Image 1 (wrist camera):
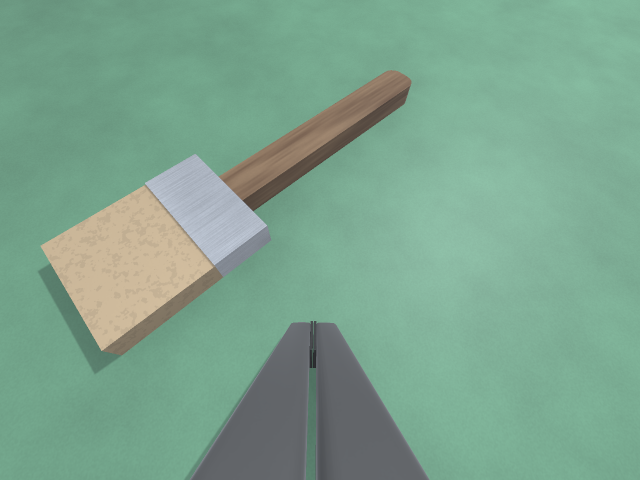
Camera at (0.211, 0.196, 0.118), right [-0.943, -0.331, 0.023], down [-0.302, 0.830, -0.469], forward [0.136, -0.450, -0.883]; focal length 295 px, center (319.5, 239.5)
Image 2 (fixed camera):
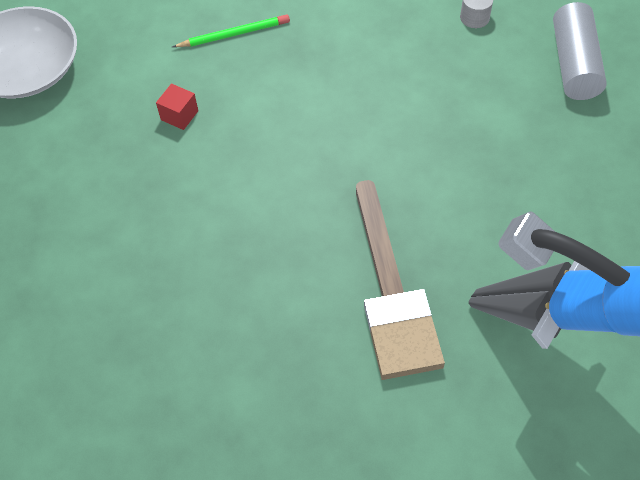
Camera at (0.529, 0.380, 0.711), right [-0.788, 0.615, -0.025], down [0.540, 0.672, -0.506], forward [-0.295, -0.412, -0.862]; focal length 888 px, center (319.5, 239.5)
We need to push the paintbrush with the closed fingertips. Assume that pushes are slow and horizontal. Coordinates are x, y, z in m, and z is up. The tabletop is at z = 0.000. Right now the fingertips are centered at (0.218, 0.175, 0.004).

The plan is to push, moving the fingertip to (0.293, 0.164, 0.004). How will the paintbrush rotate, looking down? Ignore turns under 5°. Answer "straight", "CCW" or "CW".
CW
